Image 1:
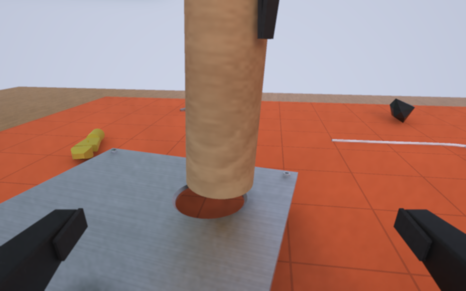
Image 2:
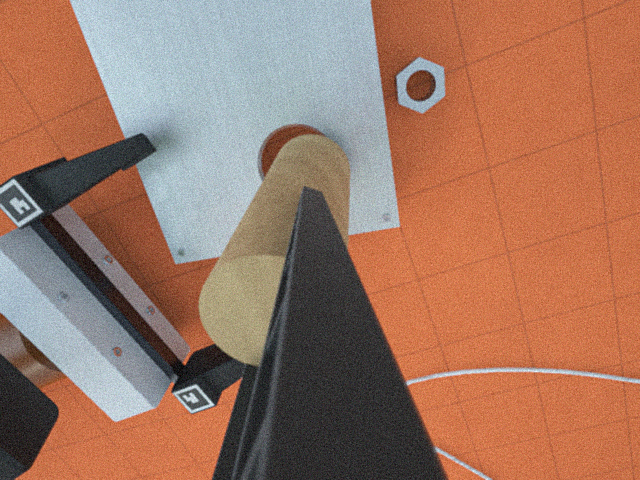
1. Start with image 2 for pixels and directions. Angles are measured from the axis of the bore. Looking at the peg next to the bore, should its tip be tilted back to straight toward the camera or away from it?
Its tip should be tilted back away from the camera.

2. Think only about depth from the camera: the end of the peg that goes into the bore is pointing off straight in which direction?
Toward the camera

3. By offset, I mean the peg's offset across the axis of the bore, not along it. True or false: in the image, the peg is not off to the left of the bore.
True
